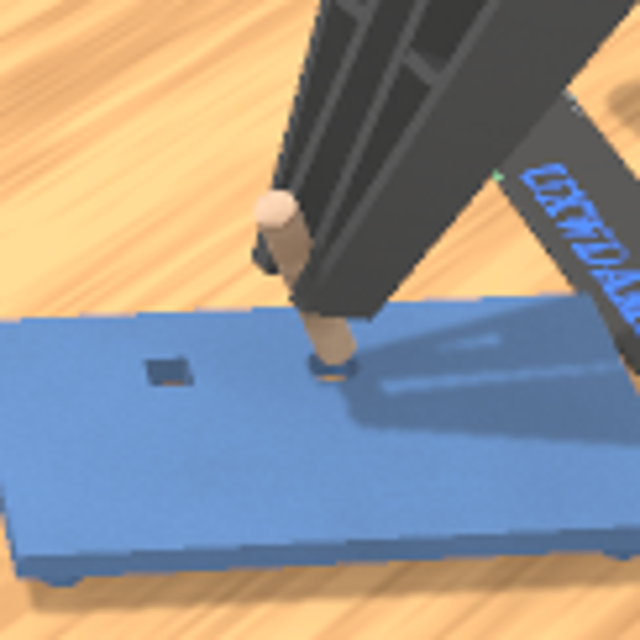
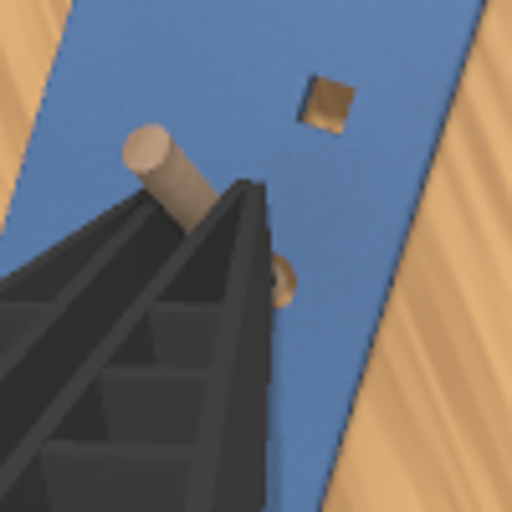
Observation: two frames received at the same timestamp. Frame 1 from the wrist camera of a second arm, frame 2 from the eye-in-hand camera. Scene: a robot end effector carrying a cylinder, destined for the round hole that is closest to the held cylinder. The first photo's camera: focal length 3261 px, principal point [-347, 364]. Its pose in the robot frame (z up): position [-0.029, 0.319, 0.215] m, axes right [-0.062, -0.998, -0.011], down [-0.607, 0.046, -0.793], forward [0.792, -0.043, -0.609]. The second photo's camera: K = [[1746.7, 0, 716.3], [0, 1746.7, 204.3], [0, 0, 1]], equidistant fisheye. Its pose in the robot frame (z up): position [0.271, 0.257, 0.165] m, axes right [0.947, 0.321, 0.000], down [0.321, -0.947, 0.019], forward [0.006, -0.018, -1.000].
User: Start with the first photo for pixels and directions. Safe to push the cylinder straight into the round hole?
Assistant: No. Tilt the cylinder's tail end 17° right and 24° away from the camera, pivoting on its tip. Then slide it straight in.
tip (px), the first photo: [335, 347]
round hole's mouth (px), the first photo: [332, 364]
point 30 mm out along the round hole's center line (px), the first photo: [368, 121]
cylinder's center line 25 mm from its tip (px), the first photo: [278, 215]
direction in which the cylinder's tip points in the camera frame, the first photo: [0.39, 0.51, 0.77]
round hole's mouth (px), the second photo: [268, 281]
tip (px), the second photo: [265, 285]
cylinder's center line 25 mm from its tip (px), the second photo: [153, 156]
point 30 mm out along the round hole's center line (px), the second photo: [169, 306]
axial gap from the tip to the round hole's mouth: 2 mm
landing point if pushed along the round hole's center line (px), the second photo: [270, 284]
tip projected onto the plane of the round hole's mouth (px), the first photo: [333, 362]
